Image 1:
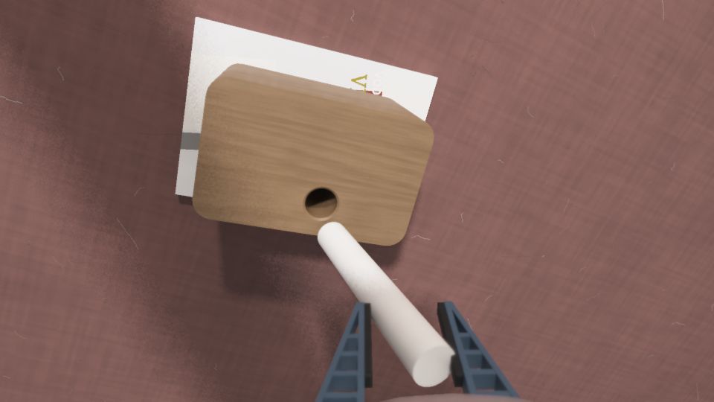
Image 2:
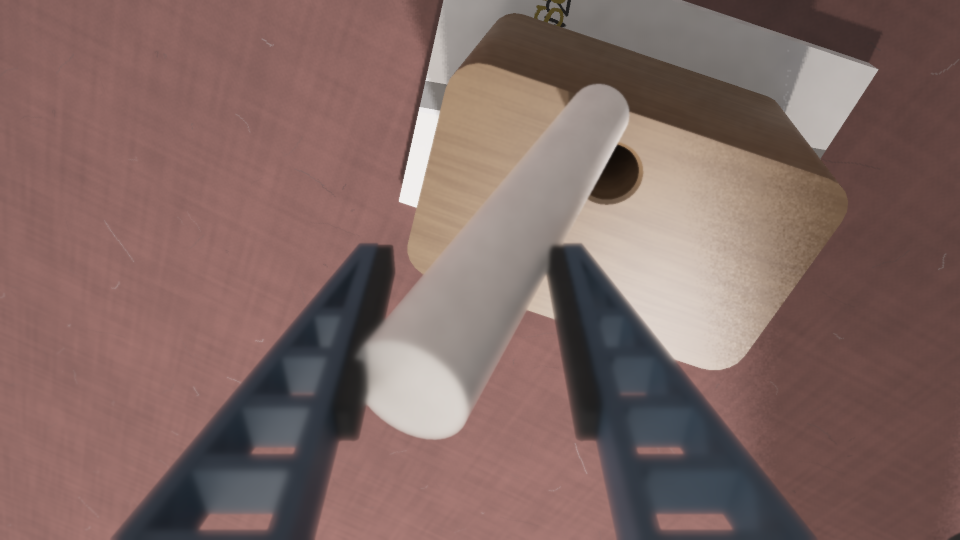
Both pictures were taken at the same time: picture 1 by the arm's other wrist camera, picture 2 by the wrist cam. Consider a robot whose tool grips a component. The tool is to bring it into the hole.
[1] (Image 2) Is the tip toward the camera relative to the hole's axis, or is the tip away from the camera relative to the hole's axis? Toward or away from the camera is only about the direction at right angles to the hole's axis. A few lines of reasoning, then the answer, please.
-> Image 2: tip at [599, 113], hole at [607, 173]
Image 1: tip at [331, 235], hole at [321, 204]
Let g be the gap along the axis, d the offset away from image 2's camera, and s the offset to the right in image 2
s ≈ -2.0 mm
In image 2 it looks -13.0 mm out along the axis: 0.39 g + 0.92 d + 0.02 s = -13.0
In image 1 it looks 14.2 mm out along the axis: 0.38 g - 0.92 d - 0.07 s = 14.2
Solving: g = 1.4 mm, d = -14.7 mm
Final answer: Toward
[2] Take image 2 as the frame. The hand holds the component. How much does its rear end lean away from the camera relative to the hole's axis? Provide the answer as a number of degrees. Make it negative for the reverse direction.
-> 0
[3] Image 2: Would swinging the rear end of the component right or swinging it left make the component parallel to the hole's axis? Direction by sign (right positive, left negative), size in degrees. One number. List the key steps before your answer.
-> Tip at [599, 113]
50 mm back along its center line: [528, 217]
If it were straight, that would be at [595, 220]
The difference has a component of 67.6 px left
At about 6.73 px/mm, that's 67.6 / 6.73 = 10.0 mm
Its rear end leans asin(10.0 / 50) = 12° that way, so its tip points right
Final answer: 12
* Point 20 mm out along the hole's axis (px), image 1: [326, 223]
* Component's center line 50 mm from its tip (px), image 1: [375, 291]
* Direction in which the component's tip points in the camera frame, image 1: [-0.35, -0.32, 0.88]
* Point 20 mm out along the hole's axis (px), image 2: [607, 213]
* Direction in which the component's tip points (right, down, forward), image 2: [0.37, -0.52, 0.77]
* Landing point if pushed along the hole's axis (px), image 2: [599, 111]
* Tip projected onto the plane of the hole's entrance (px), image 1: [330, 233]
